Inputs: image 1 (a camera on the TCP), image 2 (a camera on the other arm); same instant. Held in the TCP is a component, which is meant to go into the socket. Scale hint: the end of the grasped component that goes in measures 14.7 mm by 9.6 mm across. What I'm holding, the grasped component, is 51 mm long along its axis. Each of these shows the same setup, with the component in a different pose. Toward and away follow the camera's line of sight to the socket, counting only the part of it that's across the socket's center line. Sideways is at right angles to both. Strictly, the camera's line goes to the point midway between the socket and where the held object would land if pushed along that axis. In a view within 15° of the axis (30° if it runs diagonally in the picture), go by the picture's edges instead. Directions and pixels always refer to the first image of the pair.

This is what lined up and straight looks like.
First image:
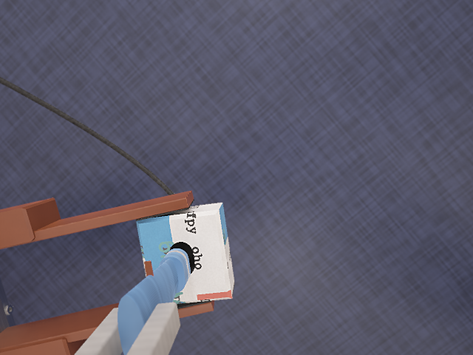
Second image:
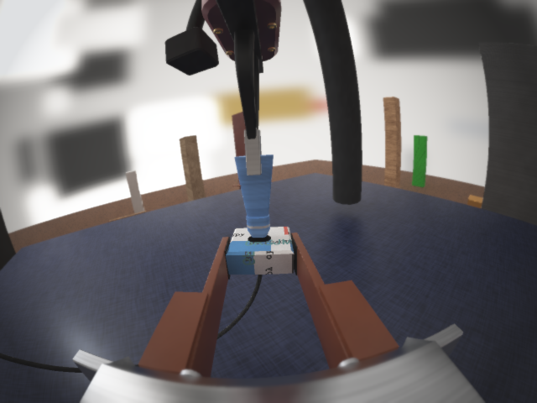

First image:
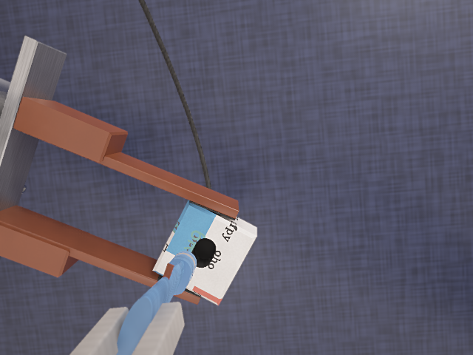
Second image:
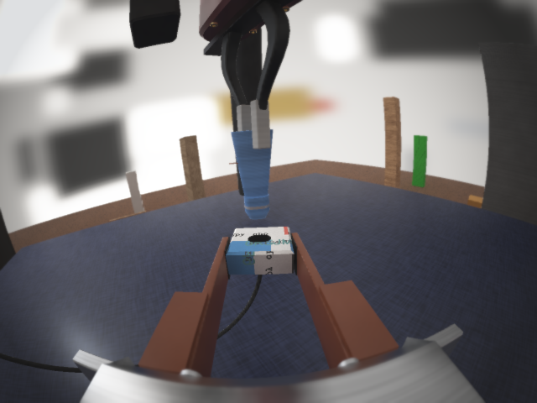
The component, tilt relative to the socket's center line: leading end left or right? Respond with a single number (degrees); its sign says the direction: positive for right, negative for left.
+3

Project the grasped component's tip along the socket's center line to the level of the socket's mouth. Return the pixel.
(194, 249)

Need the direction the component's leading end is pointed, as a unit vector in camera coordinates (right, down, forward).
[0.11, -0.10, 0.99]

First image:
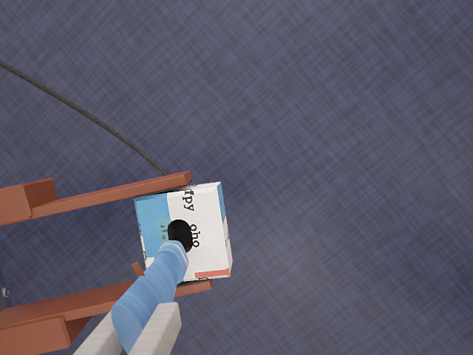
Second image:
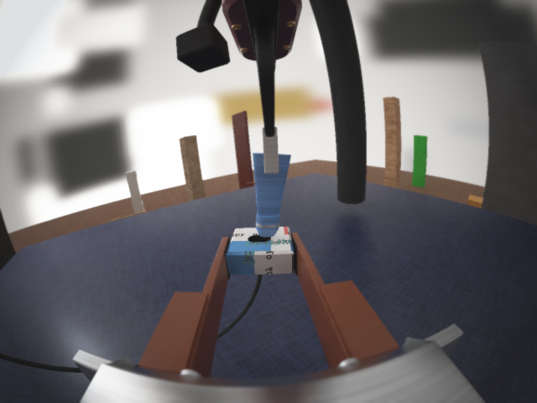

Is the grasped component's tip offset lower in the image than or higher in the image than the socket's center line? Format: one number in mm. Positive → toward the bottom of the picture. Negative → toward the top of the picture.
+5.3

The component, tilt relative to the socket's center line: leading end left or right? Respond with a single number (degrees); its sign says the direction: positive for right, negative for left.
-2

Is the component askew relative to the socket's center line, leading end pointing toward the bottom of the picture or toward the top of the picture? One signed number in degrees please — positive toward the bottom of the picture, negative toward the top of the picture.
-6

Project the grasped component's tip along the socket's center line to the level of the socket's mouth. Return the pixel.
(179, 248)

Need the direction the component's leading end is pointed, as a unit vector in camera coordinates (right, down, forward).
[0.03, -0.23, 0.97]
